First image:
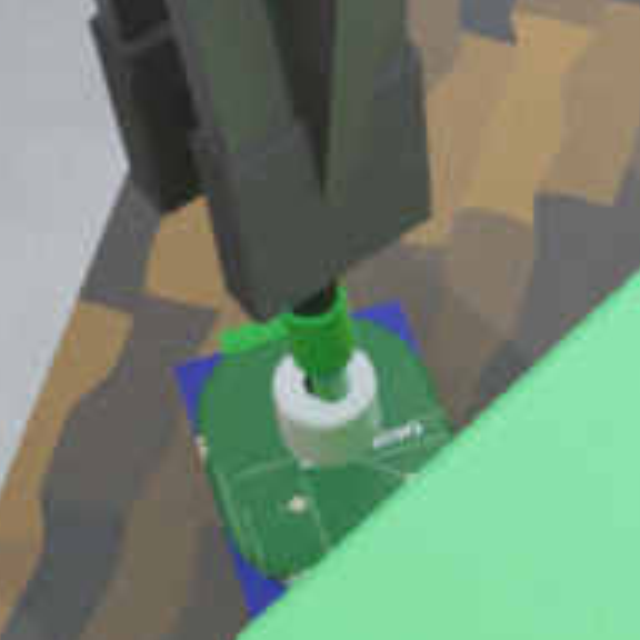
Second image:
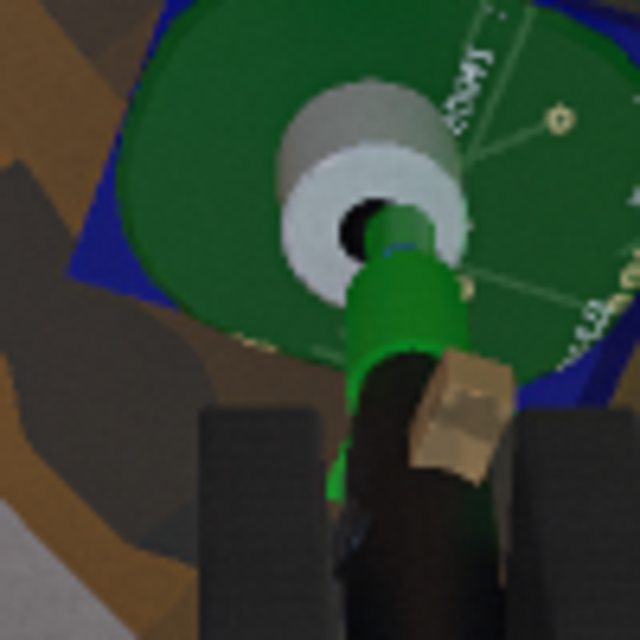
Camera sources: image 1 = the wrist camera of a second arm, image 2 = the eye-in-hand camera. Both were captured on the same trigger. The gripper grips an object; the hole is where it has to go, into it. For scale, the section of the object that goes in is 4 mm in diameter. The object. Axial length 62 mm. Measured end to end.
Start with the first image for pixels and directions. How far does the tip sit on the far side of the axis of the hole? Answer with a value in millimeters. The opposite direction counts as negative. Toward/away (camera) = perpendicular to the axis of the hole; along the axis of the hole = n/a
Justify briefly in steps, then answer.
The first image: tip at [332, 388], hole at [323, 381]
The second image: tip at [400, 233], hole at [375, 232]
Let g be the gap along the axis, d the offset away from the first image's camera, and s the offset to the right in the first image
s ≈ 0.8 mm
In the first image it looks -0.8 mm out along the axis: 0.52 g + 0.85 d = -0.8
In the second image it looks 0.2 mm out along the axis: 0.46 g - 0.51 d - 0.73 s = 0.2
Solving: g = 0.4 mm, d = -1.2 mm
So: -1.2
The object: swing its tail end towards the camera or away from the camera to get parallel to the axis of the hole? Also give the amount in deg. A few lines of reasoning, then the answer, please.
If it were straight, the object would be seen about 31° from end-on
It's seen about 32° from end-on
Its tail end leans 32 - 31 = 1° away from the camera, so its tip points towards the camera
So: 1° towards
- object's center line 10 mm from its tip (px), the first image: [320, 337]
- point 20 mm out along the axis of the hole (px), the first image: [305, 276]
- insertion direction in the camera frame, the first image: [0.04, 0.49, 0.87]
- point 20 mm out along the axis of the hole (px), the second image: [393, 407]
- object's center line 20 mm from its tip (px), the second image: [411, 416]
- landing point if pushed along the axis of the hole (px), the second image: [400, 230]
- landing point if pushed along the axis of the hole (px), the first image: [332, 390]
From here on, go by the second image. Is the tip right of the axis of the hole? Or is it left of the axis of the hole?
right
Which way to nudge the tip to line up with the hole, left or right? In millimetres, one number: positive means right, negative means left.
-1.4
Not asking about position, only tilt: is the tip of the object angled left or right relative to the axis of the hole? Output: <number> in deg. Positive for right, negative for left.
2
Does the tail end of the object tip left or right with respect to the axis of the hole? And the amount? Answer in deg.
2° left
